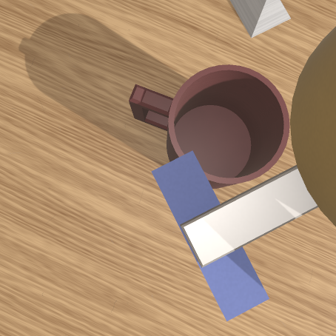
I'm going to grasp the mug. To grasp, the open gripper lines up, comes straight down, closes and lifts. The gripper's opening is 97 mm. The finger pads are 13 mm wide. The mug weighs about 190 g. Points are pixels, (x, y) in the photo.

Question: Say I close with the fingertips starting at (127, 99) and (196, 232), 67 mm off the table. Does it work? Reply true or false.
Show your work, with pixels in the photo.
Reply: Way in: a finger hits the mug at (134, 92).
Answer: false
